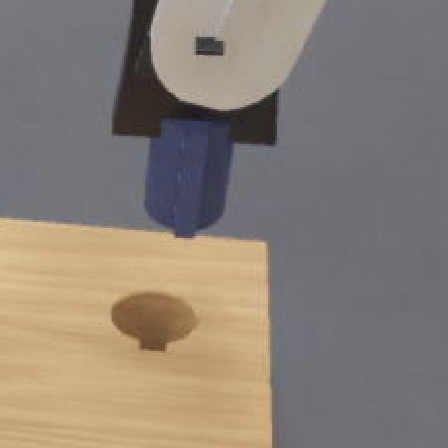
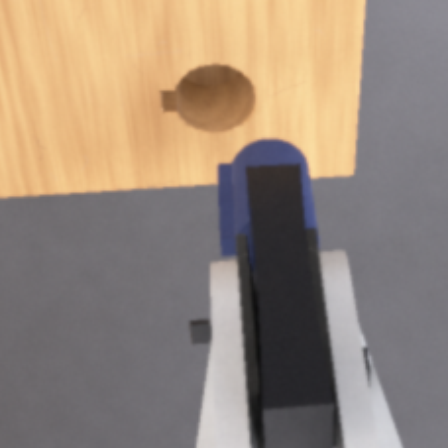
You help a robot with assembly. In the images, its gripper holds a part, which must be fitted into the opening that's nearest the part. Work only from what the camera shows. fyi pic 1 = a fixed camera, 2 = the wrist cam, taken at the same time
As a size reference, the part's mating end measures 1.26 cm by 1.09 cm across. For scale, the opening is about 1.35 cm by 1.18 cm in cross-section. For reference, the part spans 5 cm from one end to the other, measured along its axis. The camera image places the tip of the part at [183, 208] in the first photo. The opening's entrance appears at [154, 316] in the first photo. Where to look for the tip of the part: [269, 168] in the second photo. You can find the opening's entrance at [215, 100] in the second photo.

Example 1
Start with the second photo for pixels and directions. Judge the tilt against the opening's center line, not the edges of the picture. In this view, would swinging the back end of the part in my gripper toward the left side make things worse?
Yes
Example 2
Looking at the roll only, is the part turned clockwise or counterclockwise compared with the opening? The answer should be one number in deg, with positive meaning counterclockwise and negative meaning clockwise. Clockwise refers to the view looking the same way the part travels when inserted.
2
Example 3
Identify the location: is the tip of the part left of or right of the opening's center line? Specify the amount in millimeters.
right, 6.2 mm
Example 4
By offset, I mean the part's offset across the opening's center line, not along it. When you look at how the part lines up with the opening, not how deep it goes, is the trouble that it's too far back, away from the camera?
Yes
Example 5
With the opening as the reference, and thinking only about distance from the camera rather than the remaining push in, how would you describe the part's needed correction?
Closer to the camera
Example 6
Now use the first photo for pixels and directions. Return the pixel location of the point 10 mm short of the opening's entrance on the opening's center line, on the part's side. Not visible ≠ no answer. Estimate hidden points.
[161, 255]
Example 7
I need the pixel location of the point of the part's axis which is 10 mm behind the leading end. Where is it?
[191, 145]
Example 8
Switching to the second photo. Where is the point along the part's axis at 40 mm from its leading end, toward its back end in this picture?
[292, 391]
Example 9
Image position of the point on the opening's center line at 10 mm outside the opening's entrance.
[220, 141]
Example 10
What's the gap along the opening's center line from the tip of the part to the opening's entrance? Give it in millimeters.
13.5 mm
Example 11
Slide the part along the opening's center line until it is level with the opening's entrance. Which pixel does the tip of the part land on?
[259, 112]
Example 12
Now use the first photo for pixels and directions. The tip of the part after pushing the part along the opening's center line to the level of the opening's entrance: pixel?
[173, 291]
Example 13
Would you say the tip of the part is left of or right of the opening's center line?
right
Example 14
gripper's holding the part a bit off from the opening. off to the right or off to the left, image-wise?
to the right
